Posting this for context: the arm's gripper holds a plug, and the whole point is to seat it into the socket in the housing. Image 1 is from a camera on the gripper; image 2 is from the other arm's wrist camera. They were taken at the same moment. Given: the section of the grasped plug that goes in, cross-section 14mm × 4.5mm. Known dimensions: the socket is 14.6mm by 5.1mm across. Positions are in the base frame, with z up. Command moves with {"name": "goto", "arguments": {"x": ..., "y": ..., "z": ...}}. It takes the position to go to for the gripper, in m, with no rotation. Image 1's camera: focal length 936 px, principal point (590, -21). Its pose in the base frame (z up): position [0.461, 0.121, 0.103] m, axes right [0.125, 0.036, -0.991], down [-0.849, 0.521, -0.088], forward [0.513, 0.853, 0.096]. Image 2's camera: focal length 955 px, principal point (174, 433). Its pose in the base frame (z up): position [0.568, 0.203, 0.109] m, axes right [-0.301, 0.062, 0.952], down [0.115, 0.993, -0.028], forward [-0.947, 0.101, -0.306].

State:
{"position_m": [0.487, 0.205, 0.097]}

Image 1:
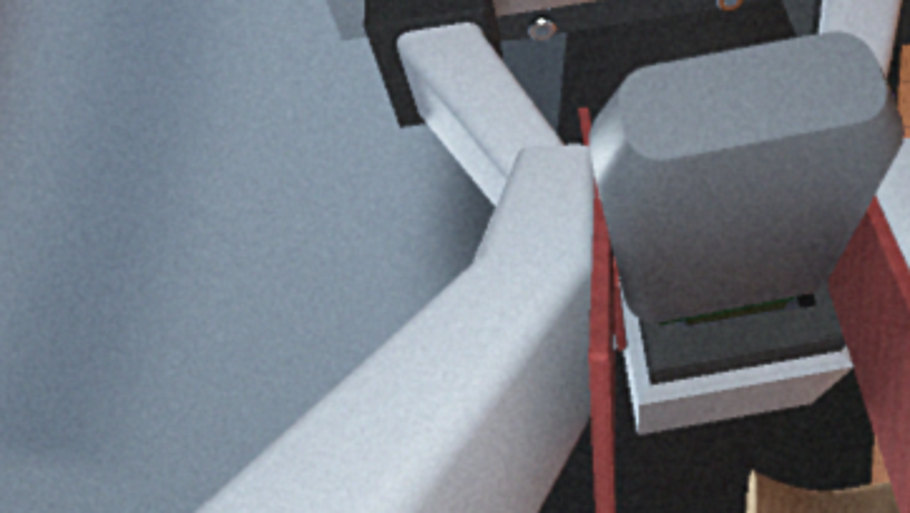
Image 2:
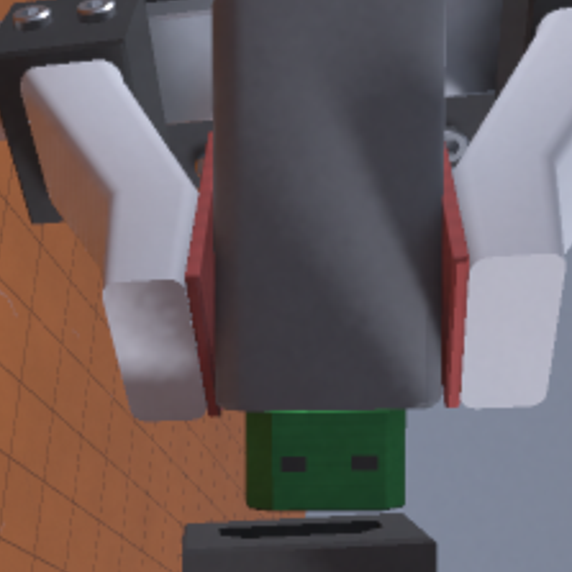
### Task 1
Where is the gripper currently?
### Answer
[0.487, 0.205, 0.097]

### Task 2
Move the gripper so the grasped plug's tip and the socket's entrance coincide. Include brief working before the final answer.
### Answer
Now at [0.487, 0.205, 0.097]
Move by [0.001, 0.002, -0.002]
x: 0.487 + 0.001 = 0.488
y: 0.205 + 0.002 = 0.207
z: 0.097 - 0.002 = 0.095
So: {"name": "goto", "arguments": {"x": 0.488, "y": 0.207, "z": 0.095}}
